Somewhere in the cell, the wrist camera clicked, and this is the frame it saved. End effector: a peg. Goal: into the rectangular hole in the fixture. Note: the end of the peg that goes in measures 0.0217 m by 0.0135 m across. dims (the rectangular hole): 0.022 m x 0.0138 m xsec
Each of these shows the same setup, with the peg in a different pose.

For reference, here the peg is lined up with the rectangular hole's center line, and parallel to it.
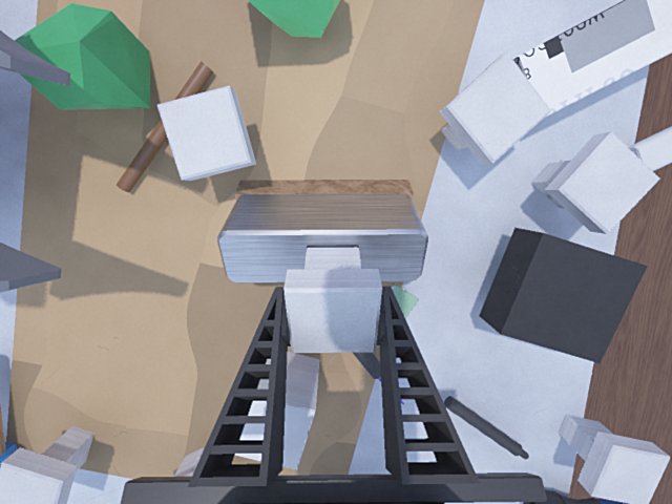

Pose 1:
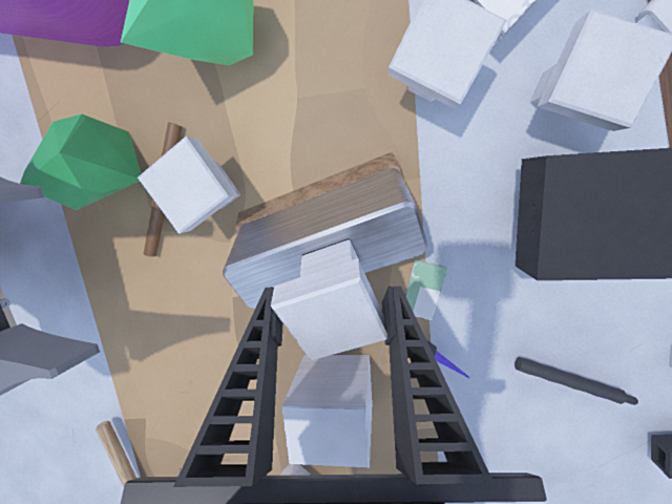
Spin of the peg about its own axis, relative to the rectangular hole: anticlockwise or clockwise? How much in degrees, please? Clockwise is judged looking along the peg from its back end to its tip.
0°
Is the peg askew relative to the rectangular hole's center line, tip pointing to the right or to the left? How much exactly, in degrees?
0°
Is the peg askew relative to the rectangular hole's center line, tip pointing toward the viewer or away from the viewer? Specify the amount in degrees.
0°
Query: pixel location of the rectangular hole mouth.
[331, 258]

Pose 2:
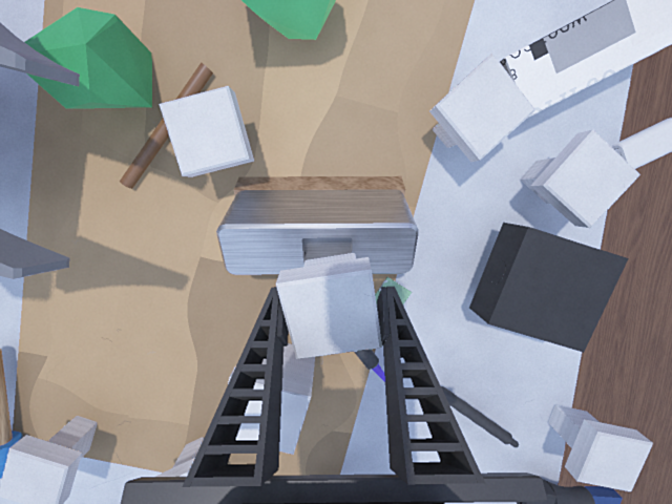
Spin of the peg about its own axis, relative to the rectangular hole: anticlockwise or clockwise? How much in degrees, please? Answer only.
9° anticlockwise
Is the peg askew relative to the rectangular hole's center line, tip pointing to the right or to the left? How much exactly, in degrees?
1° right
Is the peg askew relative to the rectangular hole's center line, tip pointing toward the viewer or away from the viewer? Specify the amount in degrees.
12° away
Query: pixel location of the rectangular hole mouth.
[327, 251]
